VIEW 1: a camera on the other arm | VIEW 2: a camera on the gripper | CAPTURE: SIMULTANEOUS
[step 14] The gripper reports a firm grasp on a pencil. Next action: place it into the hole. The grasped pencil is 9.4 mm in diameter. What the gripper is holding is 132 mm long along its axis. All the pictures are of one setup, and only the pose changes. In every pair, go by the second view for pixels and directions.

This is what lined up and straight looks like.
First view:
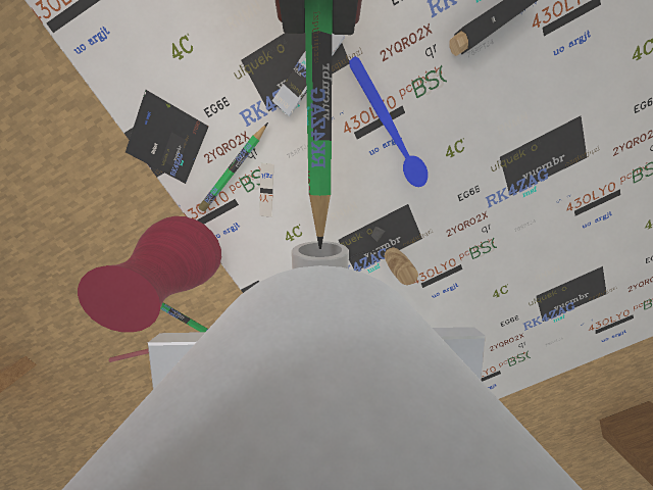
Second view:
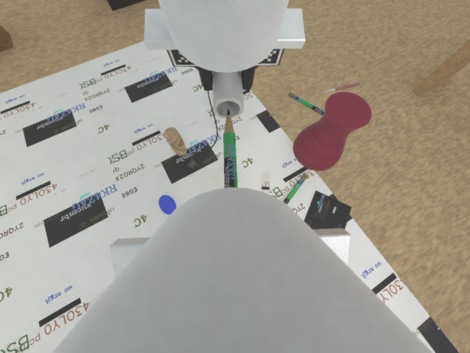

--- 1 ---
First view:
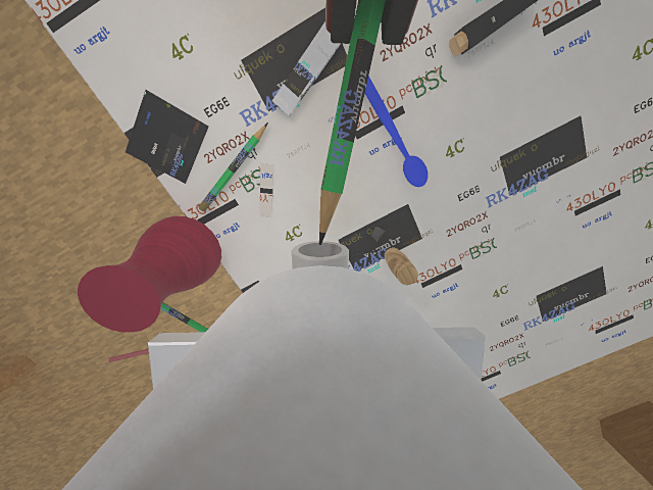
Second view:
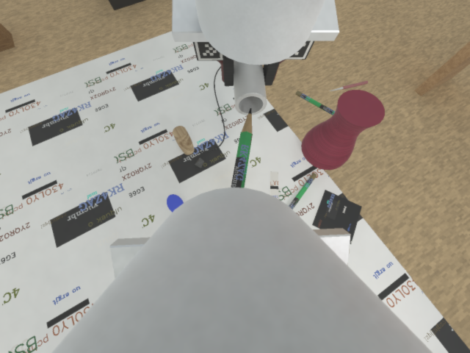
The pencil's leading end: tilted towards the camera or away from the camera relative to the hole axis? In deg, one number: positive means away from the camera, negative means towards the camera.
-0.9
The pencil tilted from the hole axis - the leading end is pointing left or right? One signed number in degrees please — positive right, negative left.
12.1
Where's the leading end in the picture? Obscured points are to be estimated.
(250, 108)
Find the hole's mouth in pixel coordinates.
(250, 105)

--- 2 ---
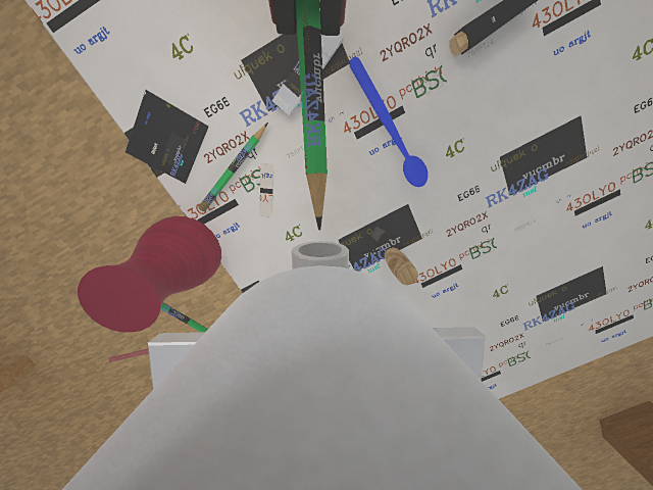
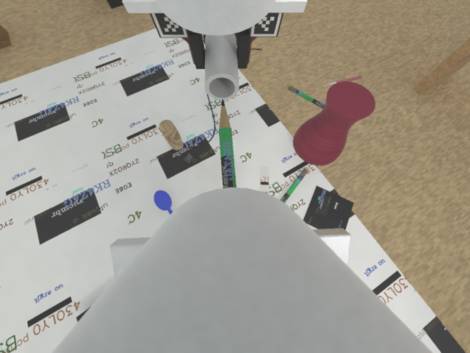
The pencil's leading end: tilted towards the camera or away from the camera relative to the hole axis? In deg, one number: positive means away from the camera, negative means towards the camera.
-9.4
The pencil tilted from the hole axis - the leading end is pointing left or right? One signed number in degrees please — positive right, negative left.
-2.9
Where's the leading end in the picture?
(222, 99)
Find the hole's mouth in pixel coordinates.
(221, 88)

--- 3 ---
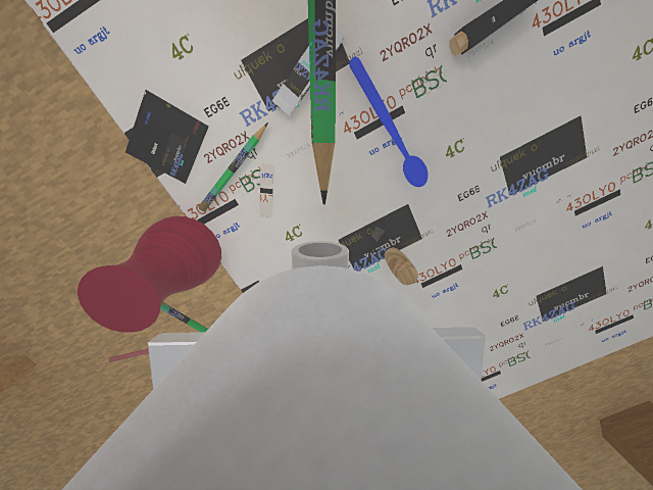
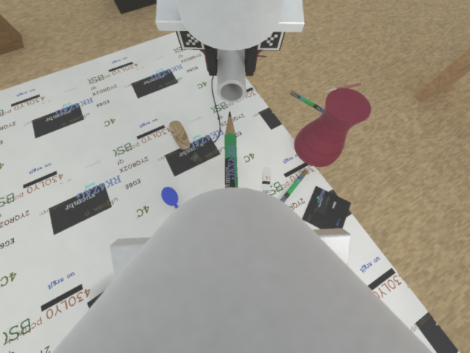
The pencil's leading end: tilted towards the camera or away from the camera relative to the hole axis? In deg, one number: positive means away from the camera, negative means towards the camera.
0.7
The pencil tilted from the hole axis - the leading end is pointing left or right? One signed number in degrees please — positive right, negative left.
-0.7
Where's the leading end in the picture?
(229, 111)
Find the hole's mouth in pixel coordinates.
(231, 92)
